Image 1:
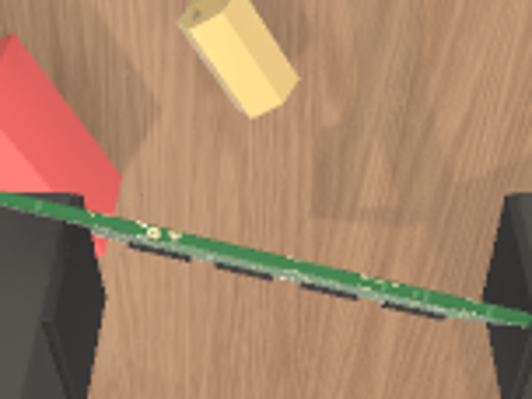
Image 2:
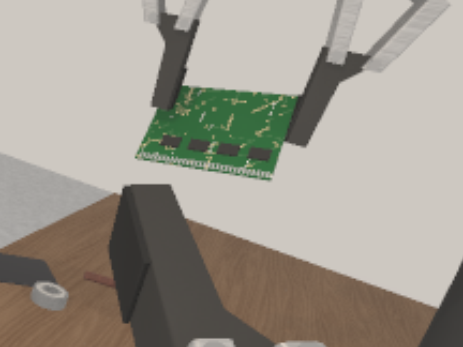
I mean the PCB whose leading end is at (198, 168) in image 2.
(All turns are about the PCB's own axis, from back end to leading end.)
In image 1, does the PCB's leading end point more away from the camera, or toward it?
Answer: away

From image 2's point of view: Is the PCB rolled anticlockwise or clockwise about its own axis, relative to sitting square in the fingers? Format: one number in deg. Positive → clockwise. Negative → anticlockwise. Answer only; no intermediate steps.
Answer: -13
